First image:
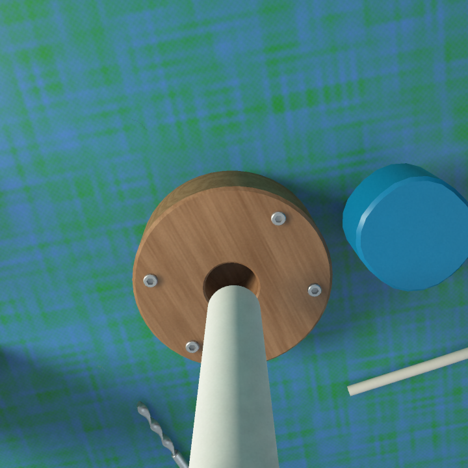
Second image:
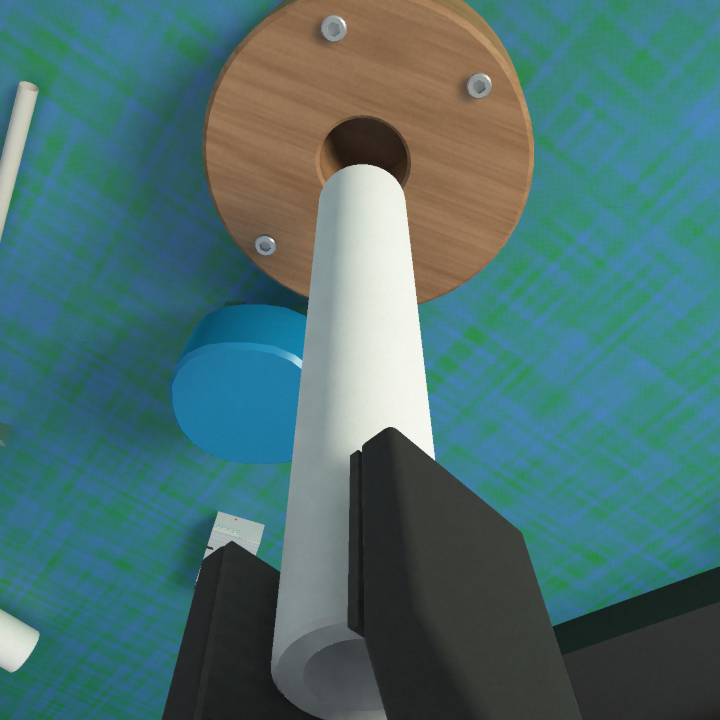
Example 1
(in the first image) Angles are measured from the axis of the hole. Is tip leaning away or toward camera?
away
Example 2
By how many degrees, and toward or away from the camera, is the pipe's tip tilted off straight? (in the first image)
5 degrees, away from the camera.
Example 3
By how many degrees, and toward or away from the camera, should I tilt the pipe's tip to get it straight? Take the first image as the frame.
5 degrees, toward the camera.
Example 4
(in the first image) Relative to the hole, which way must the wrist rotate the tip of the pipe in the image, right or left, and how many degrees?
Left, 2 degrees
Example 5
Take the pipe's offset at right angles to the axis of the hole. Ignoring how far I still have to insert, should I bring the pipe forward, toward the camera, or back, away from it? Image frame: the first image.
I should bring it back.
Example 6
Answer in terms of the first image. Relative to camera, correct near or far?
Far
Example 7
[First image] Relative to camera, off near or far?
Near
